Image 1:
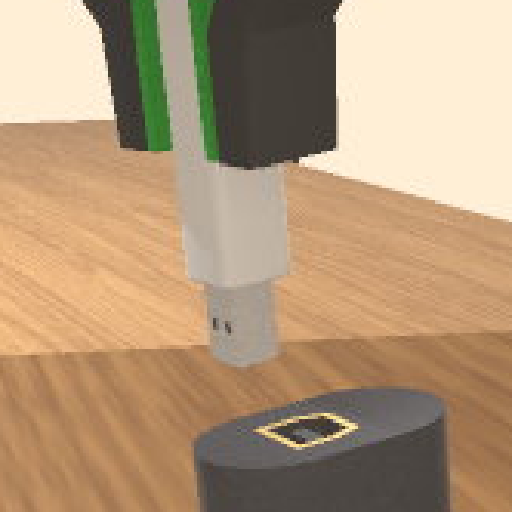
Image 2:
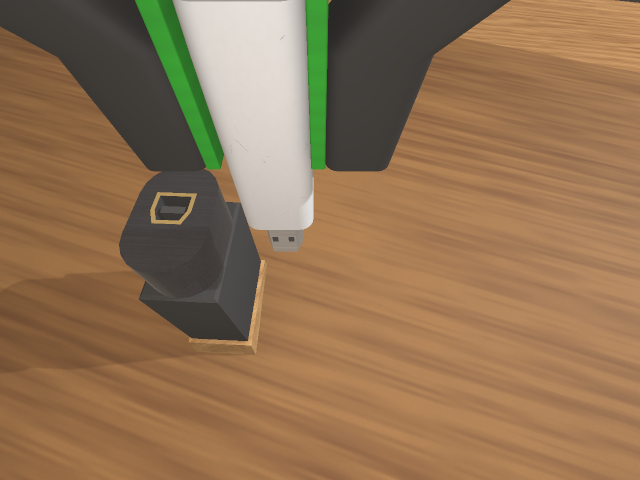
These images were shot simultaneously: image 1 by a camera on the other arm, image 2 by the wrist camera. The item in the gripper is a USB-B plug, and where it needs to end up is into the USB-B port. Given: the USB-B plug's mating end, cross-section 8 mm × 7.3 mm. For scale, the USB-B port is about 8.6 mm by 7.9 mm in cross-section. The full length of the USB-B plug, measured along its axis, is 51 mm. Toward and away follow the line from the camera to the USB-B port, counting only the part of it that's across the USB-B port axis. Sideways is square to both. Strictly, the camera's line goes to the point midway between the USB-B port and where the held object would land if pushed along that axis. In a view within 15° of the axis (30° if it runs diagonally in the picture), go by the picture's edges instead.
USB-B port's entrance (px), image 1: [309, 429]
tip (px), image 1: [247, 358]
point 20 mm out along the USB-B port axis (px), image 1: [295, 275]
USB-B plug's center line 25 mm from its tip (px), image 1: [229, 183]
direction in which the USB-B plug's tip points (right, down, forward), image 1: [0.14, 0.90, 0.41]
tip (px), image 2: [286, 238]
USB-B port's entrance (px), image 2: [171, 207]
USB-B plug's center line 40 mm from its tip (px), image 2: [259, 82]
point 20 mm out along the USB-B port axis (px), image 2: [133, 149]
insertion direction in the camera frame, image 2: [0.00, 0.52, 0.85]
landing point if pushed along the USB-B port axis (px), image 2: [287, 240]
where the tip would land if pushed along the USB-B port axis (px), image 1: [248, 364]
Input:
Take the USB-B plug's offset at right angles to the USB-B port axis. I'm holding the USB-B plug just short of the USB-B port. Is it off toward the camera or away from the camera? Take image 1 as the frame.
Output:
It's off away from the camera.
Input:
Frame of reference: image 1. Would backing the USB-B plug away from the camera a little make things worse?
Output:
Yes
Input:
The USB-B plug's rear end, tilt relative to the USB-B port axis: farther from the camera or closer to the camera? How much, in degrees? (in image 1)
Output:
0 deg
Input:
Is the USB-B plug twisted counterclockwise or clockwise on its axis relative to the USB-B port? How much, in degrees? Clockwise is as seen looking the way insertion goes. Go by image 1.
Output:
counterclockwise, 3 deg
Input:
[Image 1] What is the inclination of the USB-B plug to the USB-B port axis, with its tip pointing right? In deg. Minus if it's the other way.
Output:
0
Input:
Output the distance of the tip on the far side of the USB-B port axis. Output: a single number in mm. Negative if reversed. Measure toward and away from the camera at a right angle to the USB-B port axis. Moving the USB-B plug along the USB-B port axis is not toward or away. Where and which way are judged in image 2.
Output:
-23.1
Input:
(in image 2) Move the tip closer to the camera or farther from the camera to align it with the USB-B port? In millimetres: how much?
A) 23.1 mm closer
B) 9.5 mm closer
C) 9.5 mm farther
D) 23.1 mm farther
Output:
D
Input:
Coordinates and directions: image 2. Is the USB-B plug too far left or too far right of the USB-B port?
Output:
right
